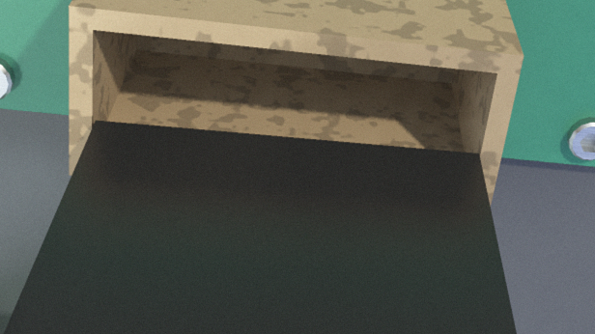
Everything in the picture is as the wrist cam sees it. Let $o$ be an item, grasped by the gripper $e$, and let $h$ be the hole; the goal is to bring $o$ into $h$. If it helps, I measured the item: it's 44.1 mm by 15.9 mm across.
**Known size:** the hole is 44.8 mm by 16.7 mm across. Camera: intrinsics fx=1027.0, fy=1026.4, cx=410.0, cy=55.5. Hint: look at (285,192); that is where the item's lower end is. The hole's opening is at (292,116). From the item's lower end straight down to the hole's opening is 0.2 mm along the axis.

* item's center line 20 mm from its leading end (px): (274,305)
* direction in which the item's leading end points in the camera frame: [-0.05, -0.46, 0.89]
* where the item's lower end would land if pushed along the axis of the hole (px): (285,192)
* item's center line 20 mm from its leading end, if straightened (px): (274,305)
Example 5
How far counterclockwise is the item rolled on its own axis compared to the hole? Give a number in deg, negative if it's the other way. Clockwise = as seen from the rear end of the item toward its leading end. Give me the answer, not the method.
0.8
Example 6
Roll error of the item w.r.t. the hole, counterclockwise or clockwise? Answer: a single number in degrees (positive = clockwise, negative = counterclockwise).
-0.8
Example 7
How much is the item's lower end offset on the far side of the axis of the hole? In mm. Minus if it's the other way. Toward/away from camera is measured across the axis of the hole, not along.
10
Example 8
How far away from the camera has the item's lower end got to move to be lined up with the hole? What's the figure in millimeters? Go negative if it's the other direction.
-10
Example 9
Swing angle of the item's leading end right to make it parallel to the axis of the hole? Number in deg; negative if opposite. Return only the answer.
0.0
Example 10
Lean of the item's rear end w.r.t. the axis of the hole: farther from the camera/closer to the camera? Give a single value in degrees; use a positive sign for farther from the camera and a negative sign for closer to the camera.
0.0
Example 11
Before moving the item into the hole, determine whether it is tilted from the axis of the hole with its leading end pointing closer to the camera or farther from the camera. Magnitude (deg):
0.0°
